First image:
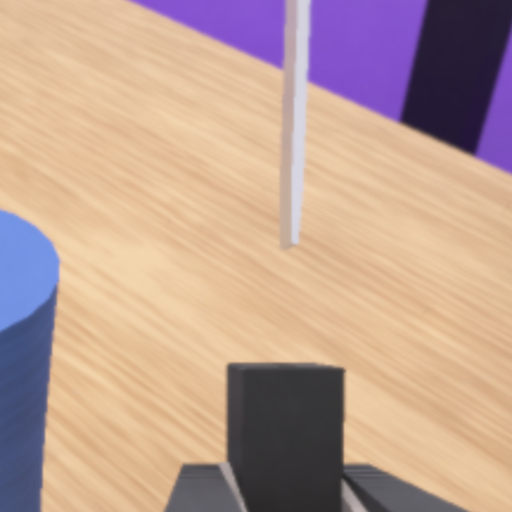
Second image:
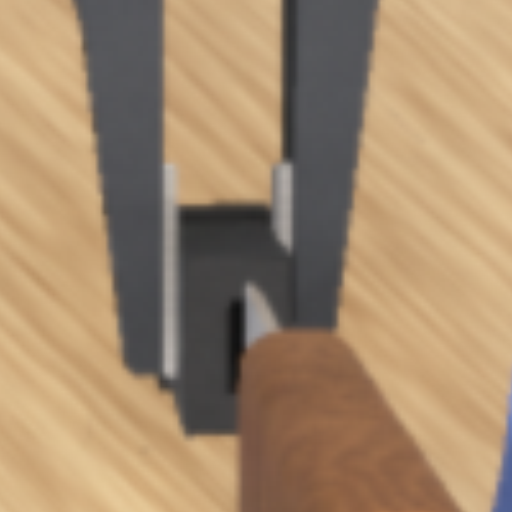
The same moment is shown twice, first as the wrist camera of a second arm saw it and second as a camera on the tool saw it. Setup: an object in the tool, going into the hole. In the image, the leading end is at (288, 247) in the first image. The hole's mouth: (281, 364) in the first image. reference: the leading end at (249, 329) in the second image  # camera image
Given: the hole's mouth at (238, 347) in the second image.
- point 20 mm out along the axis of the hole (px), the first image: (283, 233)
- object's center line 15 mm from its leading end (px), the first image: (292, 142)
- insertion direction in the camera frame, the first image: [0.00, 0.99, 0.11]
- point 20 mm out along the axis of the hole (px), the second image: (251, 373)
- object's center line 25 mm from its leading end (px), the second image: (264, 364)
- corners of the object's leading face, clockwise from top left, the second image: (246, 284), (253, 284), (252, 374), (245, 374)
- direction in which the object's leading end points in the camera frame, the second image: [0.04, -0.26, 0.96]
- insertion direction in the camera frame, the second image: [0.02, -0.26, 0.96]
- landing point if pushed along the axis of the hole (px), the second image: (238, 308)
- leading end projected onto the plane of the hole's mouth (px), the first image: (286, 365)

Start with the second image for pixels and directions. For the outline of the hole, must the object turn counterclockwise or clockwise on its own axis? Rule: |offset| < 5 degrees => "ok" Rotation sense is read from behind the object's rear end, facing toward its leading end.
ok

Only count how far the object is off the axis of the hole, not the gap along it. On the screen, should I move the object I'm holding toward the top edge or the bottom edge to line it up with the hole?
bottom

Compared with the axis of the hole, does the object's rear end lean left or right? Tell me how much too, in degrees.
1 degree left
